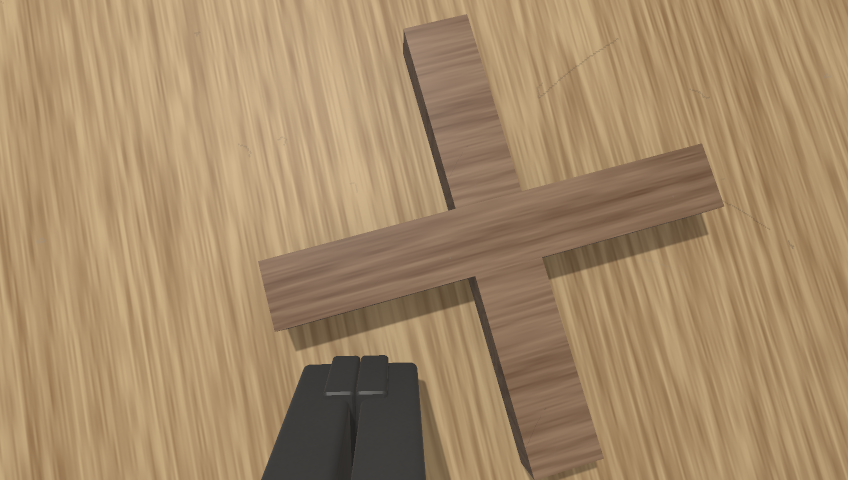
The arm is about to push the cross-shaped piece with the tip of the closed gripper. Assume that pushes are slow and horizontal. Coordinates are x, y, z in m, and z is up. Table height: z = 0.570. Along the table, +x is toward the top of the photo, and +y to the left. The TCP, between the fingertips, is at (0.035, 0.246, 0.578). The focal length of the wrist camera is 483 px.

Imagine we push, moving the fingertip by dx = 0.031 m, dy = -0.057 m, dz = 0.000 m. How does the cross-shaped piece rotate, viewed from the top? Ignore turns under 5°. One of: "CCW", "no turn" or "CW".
CCW

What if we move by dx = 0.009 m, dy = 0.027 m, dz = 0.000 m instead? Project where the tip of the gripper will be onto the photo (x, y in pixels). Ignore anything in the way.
(256, 362)
